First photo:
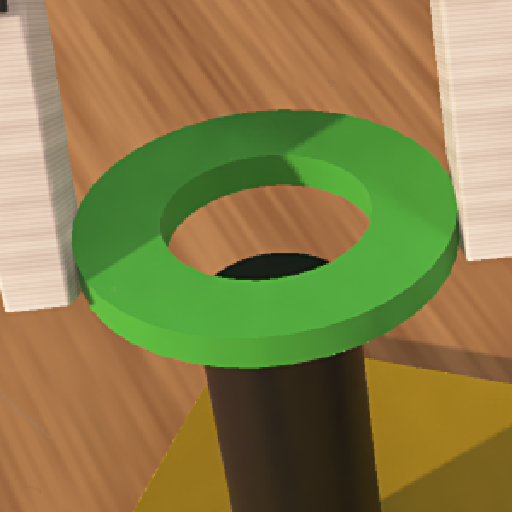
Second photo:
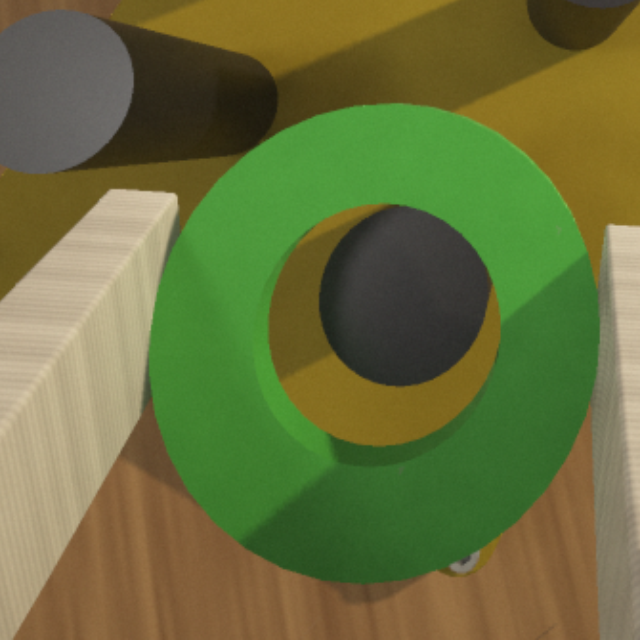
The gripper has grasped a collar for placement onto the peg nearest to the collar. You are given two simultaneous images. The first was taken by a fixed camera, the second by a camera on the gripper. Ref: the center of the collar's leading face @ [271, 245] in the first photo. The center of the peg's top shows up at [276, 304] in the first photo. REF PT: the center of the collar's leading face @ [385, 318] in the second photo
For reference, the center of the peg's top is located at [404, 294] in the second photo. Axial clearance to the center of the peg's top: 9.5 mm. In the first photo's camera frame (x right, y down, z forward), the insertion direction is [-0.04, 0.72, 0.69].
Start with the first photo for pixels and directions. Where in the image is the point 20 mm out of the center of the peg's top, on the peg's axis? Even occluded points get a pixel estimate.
[258, 187]

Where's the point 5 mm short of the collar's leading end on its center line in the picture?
[267, 215]

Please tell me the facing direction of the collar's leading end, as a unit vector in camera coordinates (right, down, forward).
[-0.03, 0.75, 0.66]

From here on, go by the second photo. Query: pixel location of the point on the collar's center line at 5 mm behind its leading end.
[377, 331]

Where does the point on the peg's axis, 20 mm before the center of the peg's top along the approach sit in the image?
[373, 334]

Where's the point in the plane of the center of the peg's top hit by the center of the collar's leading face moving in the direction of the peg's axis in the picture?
[399, 300]

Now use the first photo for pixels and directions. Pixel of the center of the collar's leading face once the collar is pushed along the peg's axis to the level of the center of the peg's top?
[279, 299]

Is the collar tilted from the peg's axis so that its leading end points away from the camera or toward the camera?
Toward

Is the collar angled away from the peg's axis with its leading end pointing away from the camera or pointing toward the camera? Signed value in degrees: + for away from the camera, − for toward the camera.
-3

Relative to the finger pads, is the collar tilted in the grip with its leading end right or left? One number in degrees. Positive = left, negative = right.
0

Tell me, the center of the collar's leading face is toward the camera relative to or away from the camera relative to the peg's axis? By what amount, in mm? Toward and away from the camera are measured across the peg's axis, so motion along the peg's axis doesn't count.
Away, 0.8 mm
